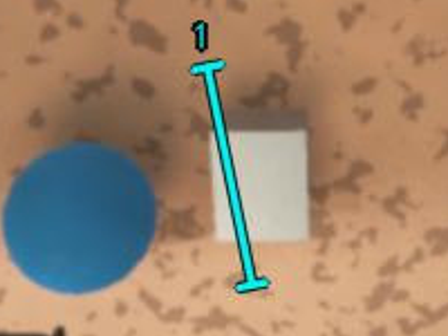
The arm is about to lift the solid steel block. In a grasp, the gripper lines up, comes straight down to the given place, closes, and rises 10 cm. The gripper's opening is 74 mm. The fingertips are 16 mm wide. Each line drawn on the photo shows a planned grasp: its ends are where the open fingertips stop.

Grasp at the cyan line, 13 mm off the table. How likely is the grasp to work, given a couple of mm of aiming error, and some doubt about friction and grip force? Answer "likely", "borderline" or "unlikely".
likely
